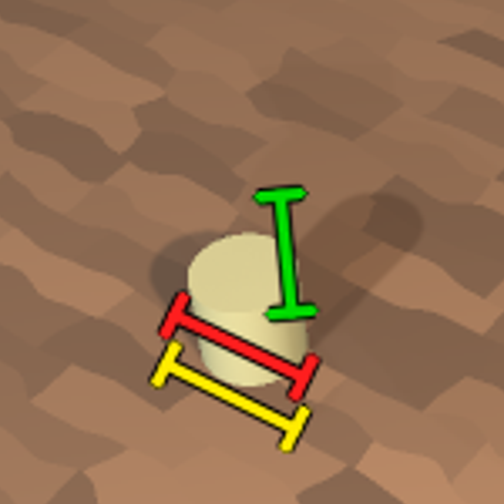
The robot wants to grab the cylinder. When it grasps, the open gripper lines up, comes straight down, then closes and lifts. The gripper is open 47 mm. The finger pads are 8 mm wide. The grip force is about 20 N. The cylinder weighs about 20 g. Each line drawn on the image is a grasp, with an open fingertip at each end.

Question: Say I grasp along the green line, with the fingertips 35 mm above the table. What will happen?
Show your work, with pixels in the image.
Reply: Open fingertips: (280, 195) and (291, 312)
Way in: clear.
Between the pads: nothing. They close 5 mm short of it.
Answer: The fingers miss it, and close on air.
